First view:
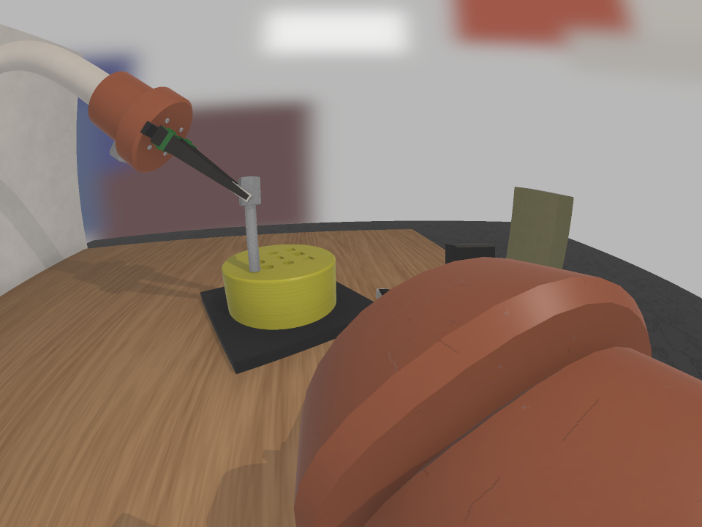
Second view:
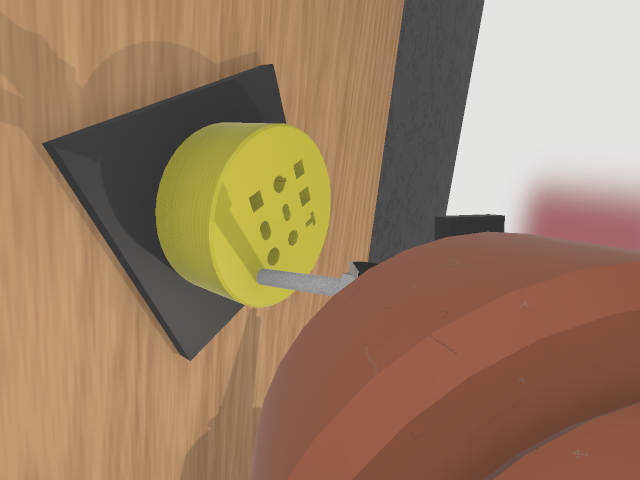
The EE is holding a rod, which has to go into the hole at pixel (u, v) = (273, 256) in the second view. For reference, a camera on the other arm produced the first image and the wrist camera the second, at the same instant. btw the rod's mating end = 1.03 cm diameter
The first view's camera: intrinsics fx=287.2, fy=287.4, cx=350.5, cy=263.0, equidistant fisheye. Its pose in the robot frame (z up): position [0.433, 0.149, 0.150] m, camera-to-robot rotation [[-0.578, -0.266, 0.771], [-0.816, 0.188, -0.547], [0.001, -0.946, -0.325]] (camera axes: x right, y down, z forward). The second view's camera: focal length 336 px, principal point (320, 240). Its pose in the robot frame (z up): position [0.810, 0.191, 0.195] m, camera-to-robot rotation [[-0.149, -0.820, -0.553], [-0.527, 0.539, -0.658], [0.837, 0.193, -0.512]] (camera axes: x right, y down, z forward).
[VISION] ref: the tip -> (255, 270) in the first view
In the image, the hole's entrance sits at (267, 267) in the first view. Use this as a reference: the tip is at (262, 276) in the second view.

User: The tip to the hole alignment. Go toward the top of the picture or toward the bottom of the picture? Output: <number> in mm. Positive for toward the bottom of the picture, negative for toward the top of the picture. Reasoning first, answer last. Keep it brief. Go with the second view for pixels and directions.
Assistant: Tip at (262, 276), hole at (273, 256)
Gap along the axis ≈ 0.9 mm
Pushed straight in, it lands at (261, 276)
Its miss has a component of 22.4 px toward the bottom of the picture
Scale that way ≈ 1.57 px/mm
Offset = 22.4 / 1.57 = 14.3 mm
Answer: -14.3
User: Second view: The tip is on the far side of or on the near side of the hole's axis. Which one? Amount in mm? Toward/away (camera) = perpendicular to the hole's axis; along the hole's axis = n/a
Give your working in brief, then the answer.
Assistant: The second view: tip at (262, 276), hole at (273, 256)
The first view: tip at (255, 270), hole at (267, 267)
Let g be the gap along the axis, d the offset away from the second view's camera, and s the offset downward in the second view
s ≈ 14.3 mm
In the second view it looks -3.2 mm out along the axis: 0.79 g + 0.61 d - 0.02 s = -3.2
In the first view it looks -2.1 mm out along the axis: 0.95 g - 0.16 d - 0.28 s = -2.1
Solving: g = 1.0 mm, d = -6.1 mm
Answer: Near side, 6.1 mm
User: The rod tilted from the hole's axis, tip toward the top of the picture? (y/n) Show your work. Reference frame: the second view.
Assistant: Tip at (262, 276)
50 mm back along its center line: (330, 286)
If it were straight, that would be at (330, 299)
The difference has a component of 12.4 px toward the top of the picture
At about 1.83 px/mm, that's 12.4 / 1.83 = 6.8 mm
Its rear end leans asin(6.8 / 50) = 8° that way, so its tip points toward the bottom of the picture
Answer: No
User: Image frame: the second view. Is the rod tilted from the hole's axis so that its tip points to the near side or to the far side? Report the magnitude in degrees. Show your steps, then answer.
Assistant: If it were straight, the rod would be seen about 52° from end-on
It's seen about 48° from end-on
Its rear end leans 52 - 48 = 4° to the near side, so its tip points to the far side
Answer: Far side, 4°
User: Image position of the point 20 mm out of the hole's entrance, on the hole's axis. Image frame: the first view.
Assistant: (265, 247)
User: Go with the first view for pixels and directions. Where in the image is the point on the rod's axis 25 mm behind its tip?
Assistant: (252, 243)
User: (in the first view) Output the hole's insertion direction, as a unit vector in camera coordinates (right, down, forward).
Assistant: [0.00, 0.95, 0.33]
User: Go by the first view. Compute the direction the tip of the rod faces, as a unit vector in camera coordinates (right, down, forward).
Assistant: [0.04, 0.98, 0.18]
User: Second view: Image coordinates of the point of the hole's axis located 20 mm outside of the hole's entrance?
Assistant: (298, 263)
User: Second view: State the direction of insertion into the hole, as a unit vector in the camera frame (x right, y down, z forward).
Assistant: [-0.84, -0.19, 0.51]
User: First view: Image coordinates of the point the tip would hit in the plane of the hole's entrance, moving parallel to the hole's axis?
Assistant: (255, 271)
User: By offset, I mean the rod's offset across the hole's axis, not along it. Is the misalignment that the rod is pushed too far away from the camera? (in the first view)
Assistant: No
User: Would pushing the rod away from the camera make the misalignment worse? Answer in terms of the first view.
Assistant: No
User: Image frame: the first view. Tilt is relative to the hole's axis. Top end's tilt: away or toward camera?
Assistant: away
